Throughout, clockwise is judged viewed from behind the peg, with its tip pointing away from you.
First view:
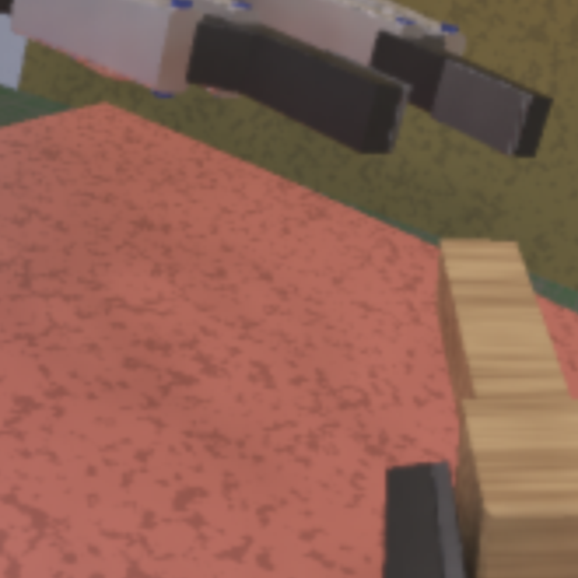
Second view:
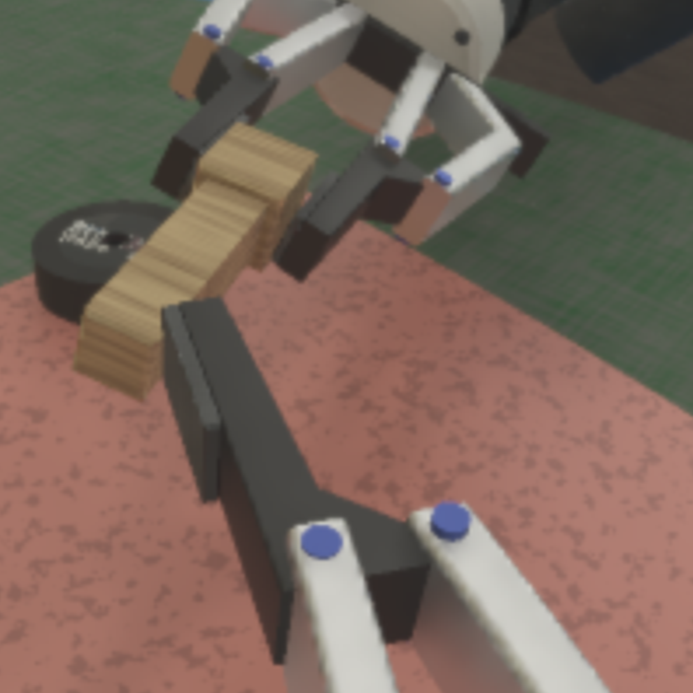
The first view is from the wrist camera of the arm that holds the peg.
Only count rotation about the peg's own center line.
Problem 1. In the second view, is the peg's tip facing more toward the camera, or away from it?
Toward
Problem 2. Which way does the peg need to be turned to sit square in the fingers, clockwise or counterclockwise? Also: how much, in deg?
11 deg counterclockwise
